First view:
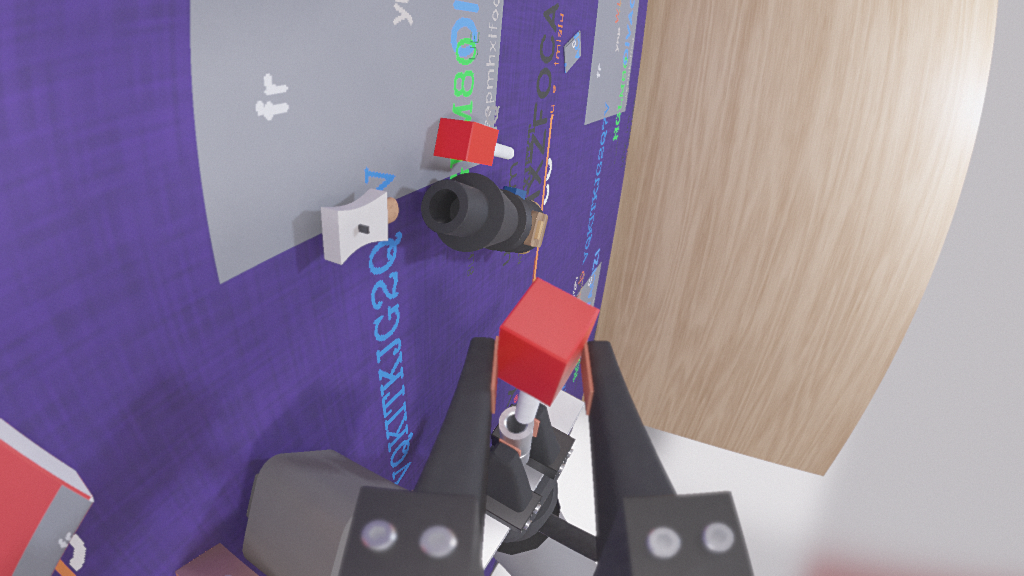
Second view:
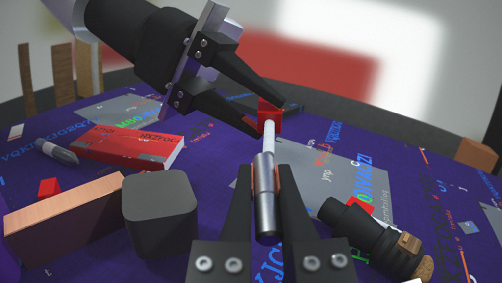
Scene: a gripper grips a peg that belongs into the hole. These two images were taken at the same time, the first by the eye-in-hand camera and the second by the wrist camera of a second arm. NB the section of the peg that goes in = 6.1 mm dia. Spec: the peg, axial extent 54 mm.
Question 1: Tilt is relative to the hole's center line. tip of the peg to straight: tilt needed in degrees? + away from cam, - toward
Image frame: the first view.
+4°
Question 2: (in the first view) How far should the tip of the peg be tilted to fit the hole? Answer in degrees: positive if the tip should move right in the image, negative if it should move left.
+4°
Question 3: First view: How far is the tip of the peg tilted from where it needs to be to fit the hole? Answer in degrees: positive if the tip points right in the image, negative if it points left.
-4°
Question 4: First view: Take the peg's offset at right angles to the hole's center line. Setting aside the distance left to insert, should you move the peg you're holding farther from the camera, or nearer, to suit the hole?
Nearer
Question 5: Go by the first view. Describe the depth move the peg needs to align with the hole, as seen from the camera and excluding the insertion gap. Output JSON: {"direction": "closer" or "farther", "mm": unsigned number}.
{"direction": "closer", "mm": 1.9}
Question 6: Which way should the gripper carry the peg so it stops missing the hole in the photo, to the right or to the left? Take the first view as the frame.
It should carry it to the left.
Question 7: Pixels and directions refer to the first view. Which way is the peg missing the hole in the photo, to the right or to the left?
It's missing it to the right.
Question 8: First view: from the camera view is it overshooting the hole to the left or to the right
to the right
